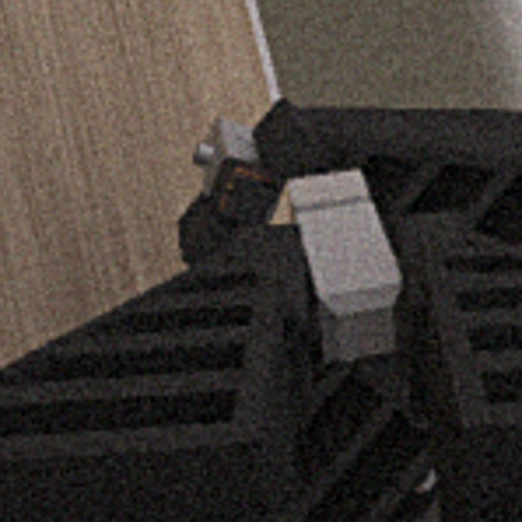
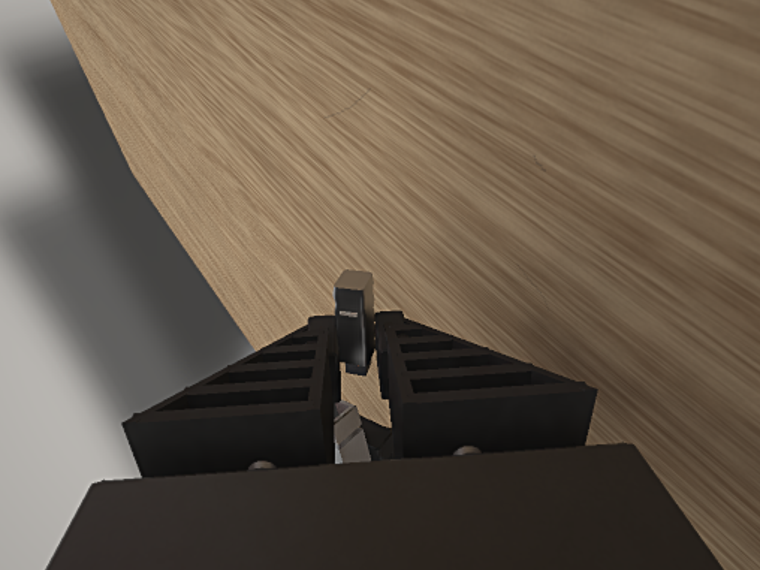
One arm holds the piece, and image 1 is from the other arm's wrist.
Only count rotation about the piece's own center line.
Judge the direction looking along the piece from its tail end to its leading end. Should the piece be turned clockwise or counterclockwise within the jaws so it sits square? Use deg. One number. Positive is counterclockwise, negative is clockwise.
19
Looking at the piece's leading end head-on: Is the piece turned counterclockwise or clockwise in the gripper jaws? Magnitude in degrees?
19 deg counterclockwise
